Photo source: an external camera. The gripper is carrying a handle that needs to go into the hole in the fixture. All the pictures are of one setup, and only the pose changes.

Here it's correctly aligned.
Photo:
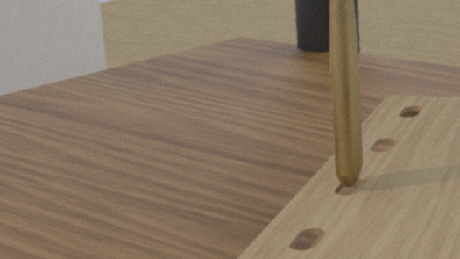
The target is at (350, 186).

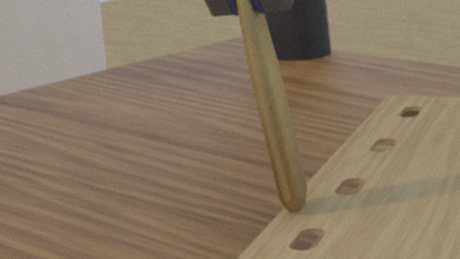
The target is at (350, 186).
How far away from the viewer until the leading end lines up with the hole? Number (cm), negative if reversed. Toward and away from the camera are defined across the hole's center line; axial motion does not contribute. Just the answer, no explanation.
1.58
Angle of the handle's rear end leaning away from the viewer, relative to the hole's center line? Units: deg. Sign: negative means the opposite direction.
4
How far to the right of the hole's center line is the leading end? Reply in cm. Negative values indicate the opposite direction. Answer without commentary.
-1.45
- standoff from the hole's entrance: 0.05 cm

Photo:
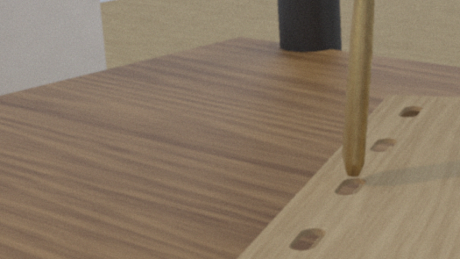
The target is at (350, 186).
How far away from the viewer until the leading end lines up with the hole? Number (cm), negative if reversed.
-0.22
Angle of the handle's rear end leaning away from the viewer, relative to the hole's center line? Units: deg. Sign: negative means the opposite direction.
3
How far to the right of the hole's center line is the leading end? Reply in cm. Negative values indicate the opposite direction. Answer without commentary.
0.07
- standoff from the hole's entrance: 0.31 cm

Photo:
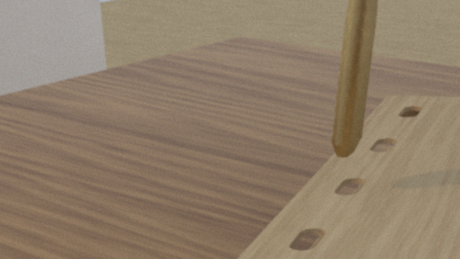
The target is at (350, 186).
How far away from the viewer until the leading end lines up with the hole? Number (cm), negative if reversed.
0.33
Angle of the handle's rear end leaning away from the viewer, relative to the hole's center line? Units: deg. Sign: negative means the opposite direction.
-2
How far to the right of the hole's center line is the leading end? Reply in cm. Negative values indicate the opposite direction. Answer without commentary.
-0.10
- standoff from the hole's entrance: 1.06 cm

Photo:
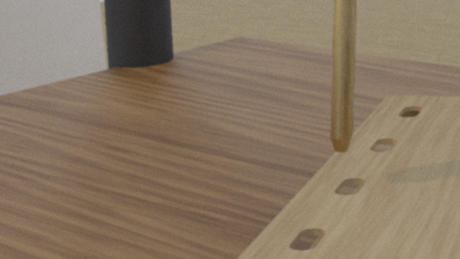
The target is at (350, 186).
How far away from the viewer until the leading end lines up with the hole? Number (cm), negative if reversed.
-0.12
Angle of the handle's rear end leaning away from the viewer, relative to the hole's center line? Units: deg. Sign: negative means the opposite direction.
7
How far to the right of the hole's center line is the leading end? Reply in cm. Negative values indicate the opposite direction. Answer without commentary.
-0.20
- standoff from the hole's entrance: 1.03 cm

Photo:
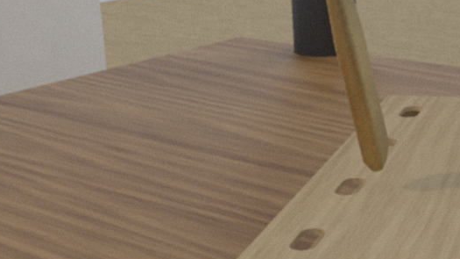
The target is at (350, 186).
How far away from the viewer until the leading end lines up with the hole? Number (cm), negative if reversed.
0.30
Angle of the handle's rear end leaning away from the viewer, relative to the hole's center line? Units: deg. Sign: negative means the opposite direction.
-10
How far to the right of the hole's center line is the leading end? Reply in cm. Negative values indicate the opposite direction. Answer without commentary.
0.82
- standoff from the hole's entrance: 0.70 cm

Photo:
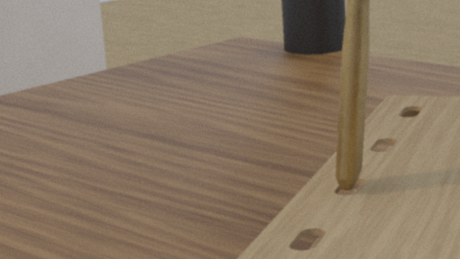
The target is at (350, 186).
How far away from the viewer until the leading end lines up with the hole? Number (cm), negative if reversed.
0.27
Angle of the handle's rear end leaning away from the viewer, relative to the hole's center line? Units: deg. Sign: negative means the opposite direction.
-1
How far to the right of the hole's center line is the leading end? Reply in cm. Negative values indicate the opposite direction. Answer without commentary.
-0.06
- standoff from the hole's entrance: 0.12 cm

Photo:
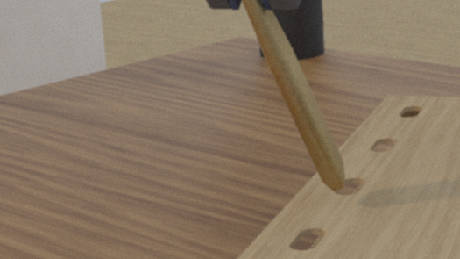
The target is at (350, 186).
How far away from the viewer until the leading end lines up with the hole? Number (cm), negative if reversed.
1.34
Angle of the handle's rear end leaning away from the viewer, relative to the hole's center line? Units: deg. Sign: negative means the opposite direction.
-6
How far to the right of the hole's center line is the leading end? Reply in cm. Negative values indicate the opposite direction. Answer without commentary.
-0.30
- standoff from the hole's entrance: 0.55 cm
